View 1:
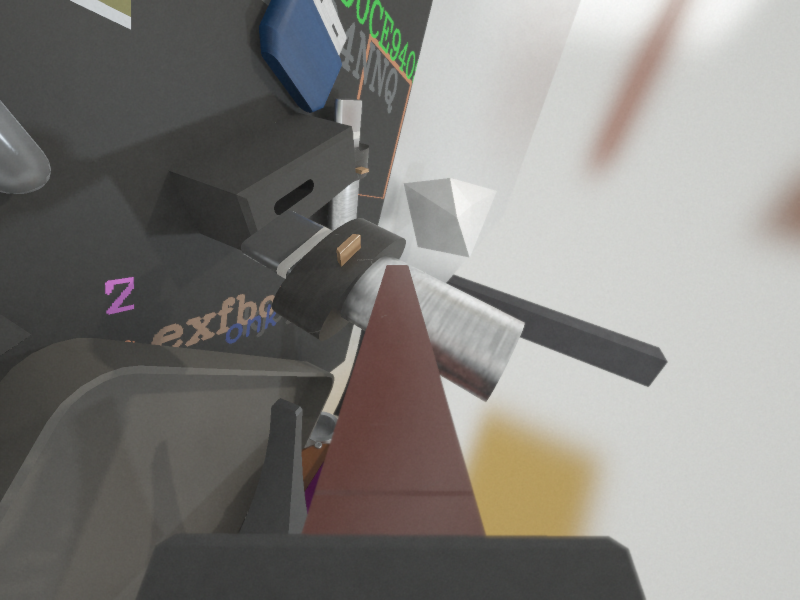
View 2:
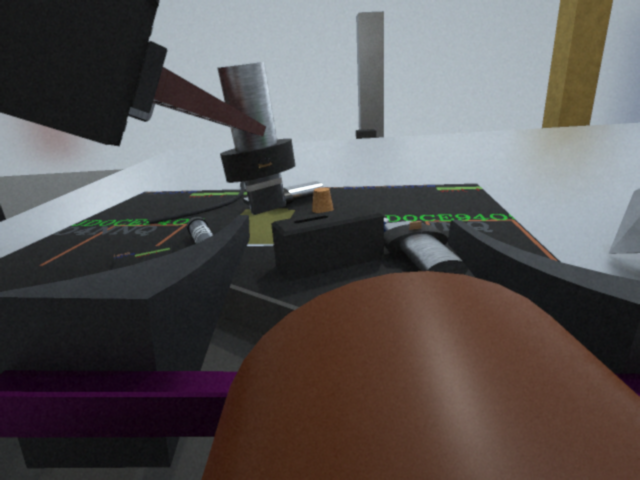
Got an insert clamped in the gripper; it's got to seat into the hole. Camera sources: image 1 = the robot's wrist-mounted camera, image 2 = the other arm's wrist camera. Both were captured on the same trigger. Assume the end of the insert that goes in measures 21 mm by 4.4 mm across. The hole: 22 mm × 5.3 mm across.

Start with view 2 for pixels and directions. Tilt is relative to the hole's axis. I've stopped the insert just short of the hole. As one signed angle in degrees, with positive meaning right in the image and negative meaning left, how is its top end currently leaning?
-3.7°

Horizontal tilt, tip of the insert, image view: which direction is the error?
Right

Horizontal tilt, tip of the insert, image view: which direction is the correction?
Left

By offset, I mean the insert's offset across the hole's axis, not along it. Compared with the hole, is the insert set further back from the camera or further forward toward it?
Further forward

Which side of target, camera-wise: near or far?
Near.

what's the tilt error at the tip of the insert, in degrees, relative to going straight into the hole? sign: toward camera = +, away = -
-5.4°

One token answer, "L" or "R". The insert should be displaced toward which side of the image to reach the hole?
R

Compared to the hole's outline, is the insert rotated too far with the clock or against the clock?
against
